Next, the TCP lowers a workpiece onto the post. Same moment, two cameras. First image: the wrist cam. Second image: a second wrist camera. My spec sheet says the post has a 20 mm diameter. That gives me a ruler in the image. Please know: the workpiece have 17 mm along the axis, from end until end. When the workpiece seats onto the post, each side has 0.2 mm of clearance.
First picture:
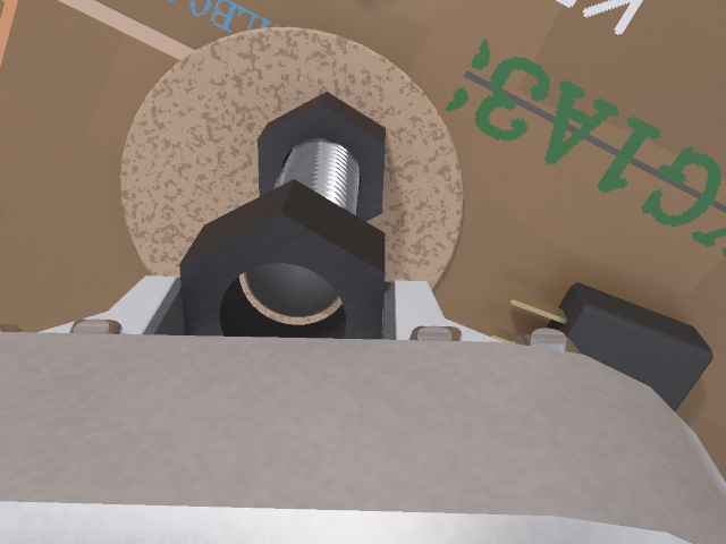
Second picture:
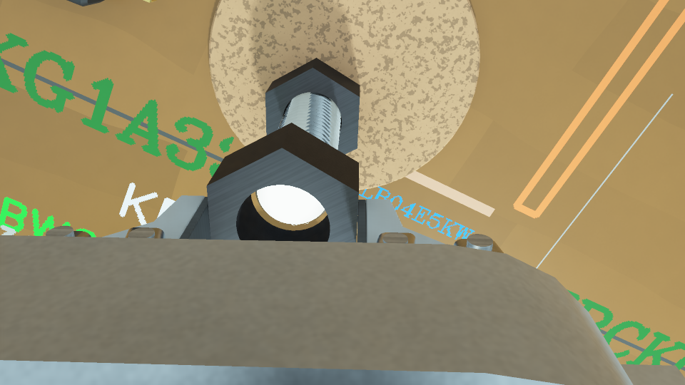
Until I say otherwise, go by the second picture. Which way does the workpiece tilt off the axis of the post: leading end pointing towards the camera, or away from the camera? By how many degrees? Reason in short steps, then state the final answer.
If it were straight, the workpiece would be seen about 26° from end-on
It's seen about 26° from end-on
Its back end leans 26 - 26 = 0°
Answer: 0°
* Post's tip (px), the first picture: (294, 273)
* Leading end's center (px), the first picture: (294, 275)
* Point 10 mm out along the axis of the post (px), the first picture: (288, 298)
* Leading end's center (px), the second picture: (292, 194)
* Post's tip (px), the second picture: (293, 192)
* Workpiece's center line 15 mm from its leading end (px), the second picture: (284, 223)
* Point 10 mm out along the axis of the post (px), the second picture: (288, 210)
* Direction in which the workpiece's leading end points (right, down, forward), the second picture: [0.03, -0.43, 0.90]
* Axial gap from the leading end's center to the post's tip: 1.1 mm
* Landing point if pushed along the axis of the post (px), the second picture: (292, 192)
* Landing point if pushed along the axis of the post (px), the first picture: (295, 273)
